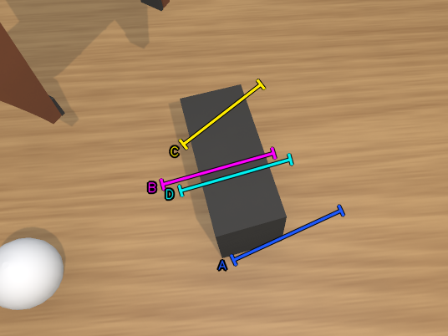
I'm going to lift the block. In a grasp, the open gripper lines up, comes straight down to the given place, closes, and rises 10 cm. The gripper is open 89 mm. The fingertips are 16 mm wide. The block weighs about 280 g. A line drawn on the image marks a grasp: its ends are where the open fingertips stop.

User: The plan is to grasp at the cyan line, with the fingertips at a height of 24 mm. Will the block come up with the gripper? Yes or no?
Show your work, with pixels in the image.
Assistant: Open fingertips: (180, 190) and (290, 159)
Way in: clear.
The fingers overlap it by 33 mm from their tips.
Width at the pads: 47 mm
Once gripped, the pads press on it head-on.
Weight: about 280 g
Center of mass: (231, 170), 3 mm horizontally from the middle of where it's gripped
The pads can hold that.
Answer: Yes
